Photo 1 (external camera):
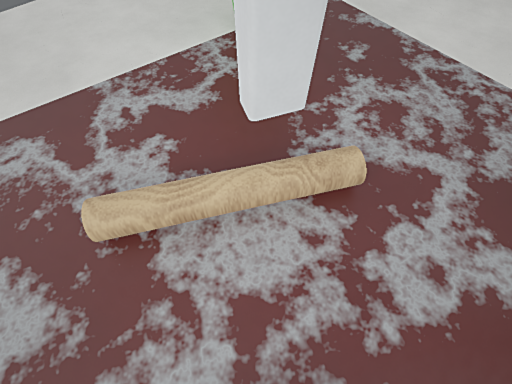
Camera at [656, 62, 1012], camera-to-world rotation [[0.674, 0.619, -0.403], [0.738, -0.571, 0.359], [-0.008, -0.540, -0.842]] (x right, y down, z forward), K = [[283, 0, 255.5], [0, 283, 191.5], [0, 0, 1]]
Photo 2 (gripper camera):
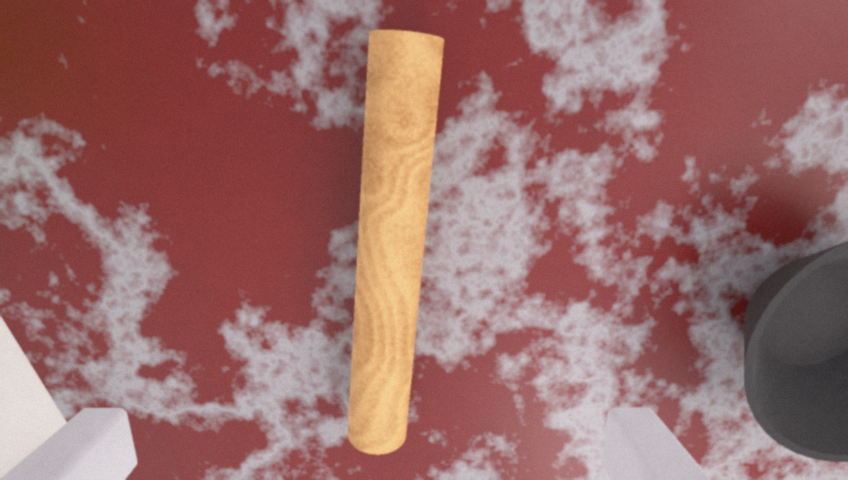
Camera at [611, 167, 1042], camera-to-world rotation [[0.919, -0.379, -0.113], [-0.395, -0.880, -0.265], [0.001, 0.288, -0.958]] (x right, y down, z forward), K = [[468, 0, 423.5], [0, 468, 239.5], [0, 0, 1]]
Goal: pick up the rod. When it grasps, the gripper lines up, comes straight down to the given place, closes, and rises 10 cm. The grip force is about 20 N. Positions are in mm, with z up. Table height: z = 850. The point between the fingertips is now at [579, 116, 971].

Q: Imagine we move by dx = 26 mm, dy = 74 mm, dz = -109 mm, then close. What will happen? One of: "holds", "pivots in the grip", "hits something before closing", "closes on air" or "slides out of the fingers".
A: holds

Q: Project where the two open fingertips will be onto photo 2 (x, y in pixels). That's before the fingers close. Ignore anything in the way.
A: [259, 42] and [500, 42]

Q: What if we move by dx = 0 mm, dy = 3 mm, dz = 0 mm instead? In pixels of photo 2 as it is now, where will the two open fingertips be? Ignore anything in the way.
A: [121, 423] and [599, 423]
